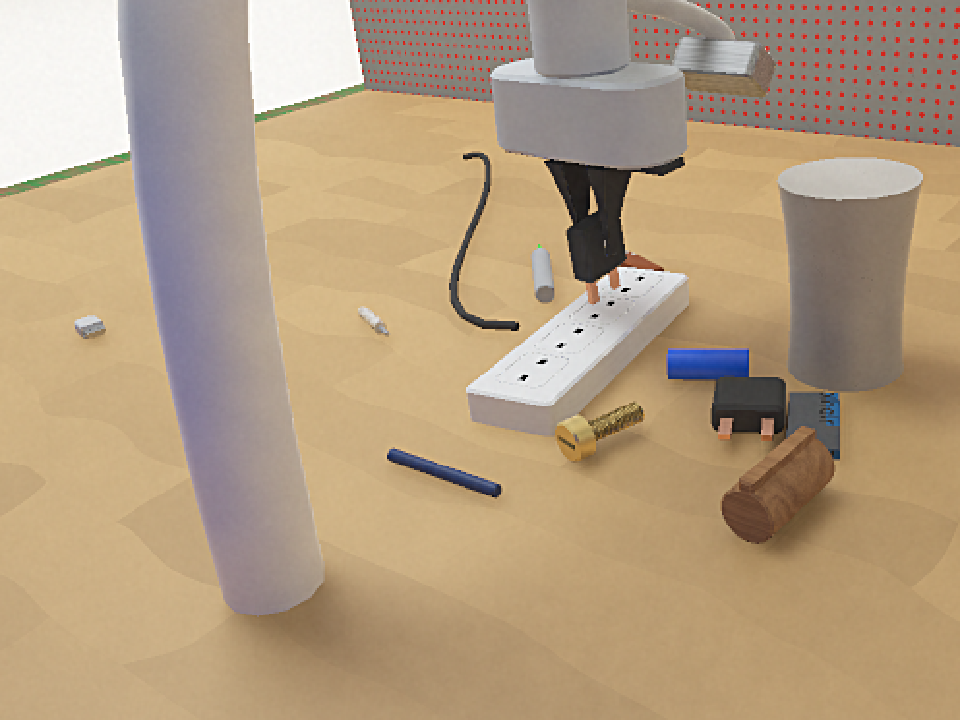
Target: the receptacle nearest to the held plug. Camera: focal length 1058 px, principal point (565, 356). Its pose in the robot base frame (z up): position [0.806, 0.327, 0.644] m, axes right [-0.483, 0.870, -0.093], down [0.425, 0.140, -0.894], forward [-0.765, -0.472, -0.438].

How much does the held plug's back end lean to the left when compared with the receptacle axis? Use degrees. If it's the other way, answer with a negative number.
4
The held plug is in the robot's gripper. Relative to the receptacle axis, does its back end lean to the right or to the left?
Left
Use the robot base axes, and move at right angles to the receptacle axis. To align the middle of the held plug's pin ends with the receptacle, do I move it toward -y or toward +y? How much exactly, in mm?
+y, 0.1 mm
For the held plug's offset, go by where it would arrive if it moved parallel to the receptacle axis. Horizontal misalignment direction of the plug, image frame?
right
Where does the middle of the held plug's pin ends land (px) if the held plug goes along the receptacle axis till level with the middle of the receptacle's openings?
(606, 306)
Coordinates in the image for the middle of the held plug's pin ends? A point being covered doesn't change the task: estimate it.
(605, 295)
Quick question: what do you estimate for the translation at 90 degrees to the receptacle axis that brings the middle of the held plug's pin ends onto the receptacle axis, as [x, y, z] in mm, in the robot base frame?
[5.1, 0.1, 0.0]
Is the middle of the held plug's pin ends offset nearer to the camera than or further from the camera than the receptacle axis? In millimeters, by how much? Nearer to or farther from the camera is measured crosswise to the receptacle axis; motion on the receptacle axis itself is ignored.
Can't tell exactly from this view: probably between 1.0 mm nearer and 12.0 mm further. A closer look or another angle would help.
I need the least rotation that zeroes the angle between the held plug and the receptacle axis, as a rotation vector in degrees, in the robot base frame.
[-2, -5, 0]
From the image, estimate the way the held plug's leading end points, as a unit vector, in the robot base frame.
[-0.08, 0.04, -1.00]
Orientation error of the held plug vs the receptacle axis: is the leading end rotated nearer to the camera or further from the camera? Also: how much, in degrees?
Further, 3°
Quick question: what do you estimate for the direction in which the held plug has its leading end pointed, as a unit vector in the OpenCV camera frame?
[0.17, 0.86, 0.48]
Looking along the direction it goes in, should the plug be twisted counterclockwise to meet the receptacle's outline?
Yes.
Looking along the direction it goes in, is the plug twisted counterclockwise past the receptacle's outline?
No.
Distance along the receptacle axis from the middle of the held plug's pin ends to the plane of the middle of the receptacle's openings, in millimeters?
8.1 mm
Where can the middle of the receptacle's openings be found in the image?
(602, 309)
